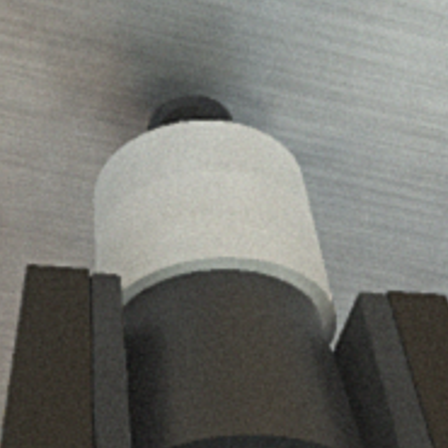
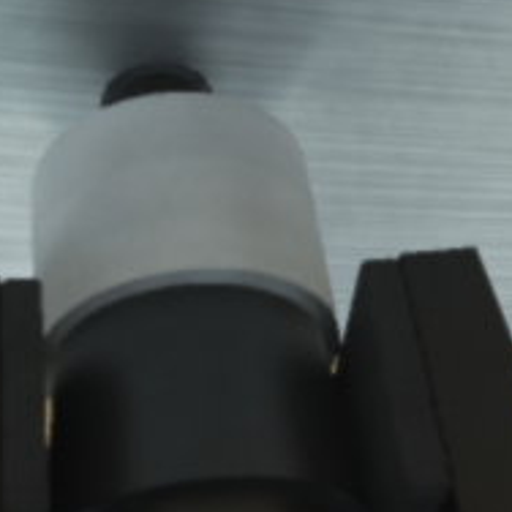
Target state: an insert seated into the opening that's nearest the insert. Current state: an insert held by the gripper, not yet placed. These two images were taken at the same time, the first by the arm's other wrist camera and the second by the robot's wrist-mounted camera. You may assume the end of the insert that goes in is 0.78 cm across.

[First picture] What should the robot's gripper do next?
It's lined up and straight, so guide it straight in.
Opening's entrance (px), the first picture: [190, 126]
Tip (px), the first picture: [189, 128]
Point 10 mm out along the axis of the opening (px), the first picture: [201, 201]
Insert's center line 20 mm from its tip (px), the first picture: [211, 293]
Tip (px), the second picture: [158, 102]
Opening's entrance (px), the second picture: [156, 101]
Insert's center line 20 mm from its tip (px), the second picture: [183, 312]
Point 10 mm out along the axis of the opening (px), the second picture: [168, 201]
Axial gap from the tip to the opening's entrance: 0.2 mm
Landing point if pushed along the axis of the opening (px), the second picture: [158, 100]
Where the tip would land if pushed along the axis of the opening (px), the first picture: [188, 127]
